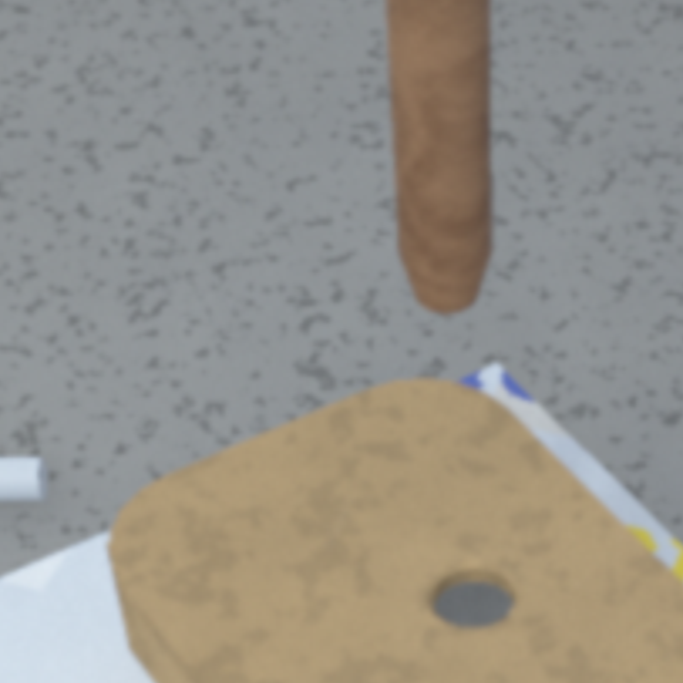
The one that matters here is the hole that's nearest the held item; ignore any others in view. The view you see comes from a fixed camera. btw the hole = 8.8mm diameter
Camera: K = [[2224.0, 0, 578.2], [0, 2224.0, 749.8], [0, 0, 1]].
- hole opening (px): (473, 594)
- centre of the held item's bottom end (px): (446, 292)
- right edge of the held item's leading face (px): (478, 291)
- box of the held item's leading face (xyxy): [414, 271, 478, 314]
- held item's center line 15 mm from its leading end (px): (442, 156)
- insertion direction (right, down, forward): [0.00, 0.65, 0.76]
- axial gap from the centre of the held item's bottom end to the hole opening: 39.9 mm
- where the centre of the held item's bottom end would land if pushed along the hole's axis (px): (463, 599)

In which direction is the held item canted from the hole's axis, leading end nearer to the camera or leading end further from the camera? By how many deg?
further, 2.7°

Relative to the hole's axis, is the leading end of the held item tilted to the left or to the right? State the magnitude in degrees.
left, 1.1°

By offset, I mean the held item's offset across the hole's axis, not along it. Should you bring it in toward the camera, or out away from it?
Out away from it

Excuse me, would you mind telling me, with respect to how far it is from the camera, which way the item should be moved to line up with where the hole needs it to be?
Farther from the camera
